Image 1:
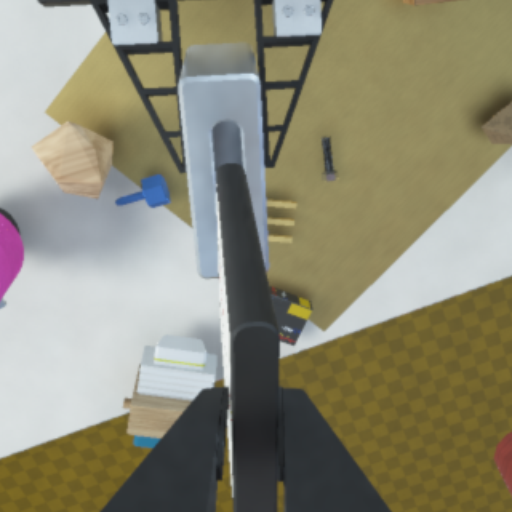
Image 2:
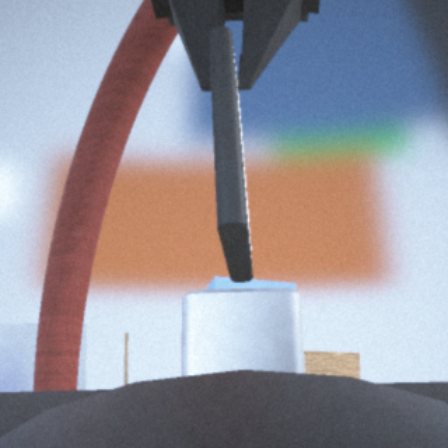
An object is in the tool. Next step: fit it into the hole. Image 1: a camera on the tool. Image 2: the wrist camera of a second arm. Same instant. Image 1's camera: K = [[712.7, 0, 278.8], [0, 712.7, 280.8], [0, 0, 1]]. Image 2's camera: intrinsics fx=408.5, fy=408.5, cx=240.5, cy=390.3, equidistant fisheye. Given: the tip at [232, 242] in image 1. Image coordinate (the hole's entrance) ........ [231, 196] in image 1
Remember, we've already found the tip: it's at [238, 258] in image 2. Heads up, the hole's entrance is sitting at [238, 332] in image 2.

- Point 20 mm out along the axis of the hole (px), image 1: [231, 218]
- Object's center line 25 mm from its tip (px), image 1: [236, 275]
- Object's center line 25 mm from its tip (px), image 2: [234, 199]
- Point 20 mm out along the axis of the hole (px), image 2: [237, 275]
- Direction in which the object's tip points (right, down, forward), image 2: [0.06, 1.00, -0.07]
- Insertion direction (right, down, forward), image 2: [0.02, 0.99, -0.10]
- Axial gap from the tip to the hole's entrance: 28.5 mm
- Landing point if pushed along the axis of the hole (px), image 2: [239, 335]
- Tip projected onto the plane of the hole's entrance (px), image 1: [231, 209]
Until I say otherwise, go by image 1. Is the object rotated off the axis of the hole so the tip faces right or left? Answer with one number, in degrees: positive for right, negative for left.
-2.0
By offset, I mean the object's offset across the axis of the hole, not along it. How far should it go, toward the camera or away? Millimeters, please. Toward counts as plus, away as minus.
+4.7 mm
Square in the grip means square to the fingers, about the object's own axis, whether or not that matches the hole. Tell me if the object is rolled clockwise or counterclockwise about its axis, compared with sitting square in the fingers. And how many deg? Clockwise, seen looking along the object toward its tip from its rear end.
0.1° counterclockwise
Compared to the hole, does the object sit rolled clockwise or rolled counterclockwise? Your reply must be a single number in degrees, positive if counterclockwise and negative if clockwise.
-3.0
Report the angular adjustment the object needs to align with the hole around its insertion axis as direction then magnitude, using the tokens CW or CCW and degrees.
CCW 3.0
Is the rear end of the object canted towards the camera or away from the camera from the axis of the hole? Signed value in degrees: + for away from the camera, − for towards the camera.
-1.8
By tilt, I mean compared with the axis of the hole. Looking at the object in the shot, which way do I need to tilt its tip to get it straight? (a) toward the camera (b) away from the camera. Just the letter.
a
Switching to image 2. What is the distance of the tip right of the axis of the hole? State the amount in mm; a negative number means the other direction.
0.3
